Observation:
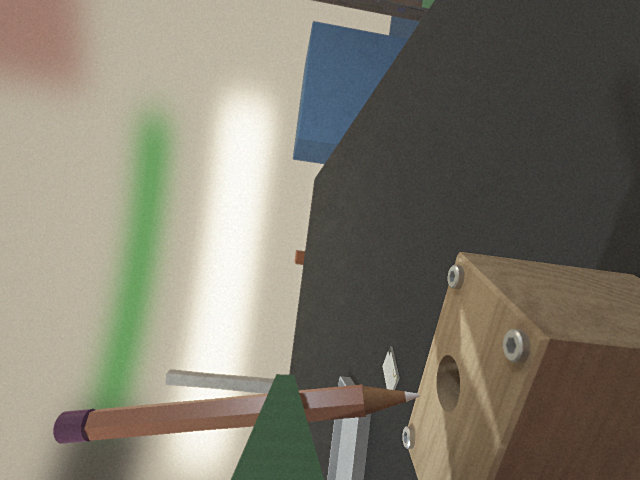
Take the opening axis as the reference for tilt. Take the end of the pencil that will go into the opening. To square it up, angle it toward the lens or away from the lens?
Away from the lens

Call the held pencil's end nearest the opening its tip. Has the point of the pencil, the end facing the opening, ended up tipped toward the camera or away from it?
Toward the camera

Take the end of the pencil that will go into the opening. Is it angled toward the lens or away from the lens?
Toward the lens

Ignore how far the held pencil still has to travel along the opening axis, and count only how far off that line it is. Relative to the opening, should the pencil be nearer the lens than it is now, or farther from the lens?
Farther

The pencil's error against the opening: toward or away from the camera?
Toward

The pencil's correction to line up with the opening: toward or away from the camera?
Away

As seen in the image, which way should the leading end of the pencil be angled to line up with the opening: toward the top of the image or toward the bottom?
bottom

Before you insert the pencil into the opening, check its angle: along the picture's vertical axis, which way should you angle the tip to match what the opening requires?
Down

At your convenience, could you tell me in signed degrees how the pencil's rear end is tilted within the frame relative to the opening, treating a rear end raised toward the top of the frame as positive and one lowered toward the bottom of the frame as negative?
-10°

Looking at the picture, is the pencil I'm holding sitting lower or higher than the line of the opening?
lower
